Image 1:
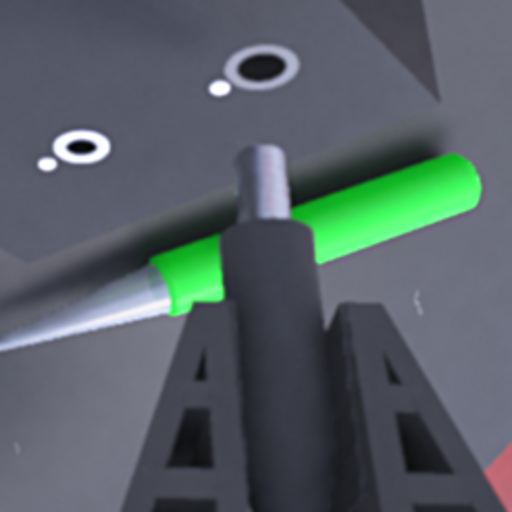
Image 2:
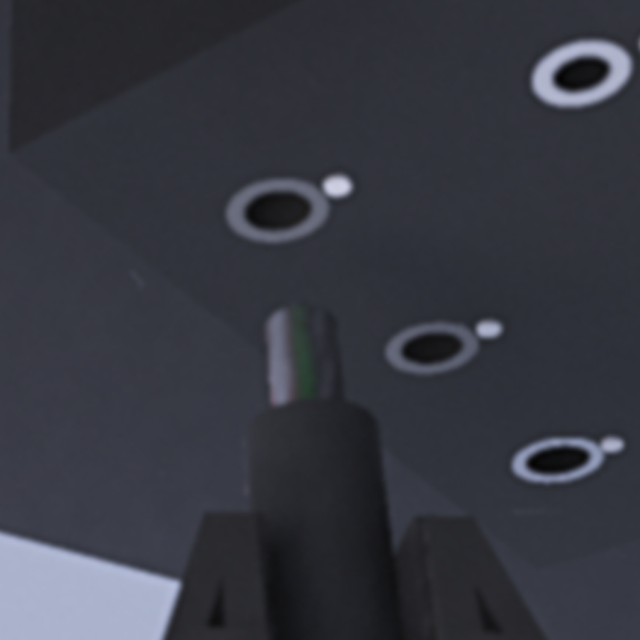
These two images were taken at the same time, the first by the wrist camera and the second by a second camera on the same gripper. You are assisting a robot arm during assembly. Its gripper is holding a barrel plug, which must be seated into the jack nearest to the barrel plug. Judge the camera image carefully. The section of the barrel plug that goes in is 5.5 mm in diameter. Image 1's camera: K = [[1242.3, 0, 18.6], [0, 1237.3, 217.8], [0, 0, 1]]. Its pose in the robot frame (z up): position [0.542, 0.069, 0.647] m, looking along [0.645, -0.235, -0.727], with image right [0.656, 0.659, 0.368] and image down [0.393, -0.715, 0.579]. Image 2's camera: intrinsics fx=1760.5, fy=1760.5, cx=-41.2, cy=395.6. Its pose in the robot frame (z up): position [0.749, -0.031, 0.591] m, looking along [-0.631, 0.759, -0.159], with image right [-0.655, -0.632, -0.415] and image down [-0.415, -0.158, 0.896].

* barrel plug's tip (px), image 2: x=301, y=317
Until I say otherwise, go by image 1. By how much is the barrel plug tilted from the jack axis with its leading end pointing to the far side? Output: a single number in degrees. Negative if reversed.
-2
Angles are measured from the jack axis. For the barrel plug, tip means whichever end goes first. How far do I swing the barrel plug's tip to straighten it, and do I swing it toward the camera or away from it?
2°, away from the camera
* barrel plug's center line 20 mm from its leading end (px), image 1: x=273, y=316
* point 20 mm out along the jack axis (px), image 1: x=275, y=217
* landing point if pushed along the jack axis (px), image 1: x=251, y=71
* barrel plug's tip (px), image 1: x=258, y=152
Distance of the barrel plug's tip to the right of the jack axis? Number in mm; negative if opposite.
-1.2
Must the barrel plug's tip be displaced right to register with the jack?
yes
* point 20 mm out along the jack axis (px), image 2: x=294, y=416
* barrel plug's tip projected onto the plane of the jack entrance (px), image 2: x=291, y=205
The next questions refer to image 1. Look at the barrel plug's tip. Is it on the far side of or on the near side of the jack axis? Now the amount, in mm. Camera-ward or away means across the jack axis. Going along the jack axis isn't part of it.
0.5 mm to the far side
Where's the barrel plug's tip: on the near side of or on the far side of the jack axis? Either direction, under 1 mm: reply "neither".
neither
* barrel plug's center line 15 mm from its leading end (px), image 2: x=315, y=479
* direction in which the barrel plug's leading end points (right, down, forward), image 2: [0.04, -0.83, 0.55]
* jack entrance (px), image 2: x=277, y=210
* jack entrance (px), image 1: x=261, y=67
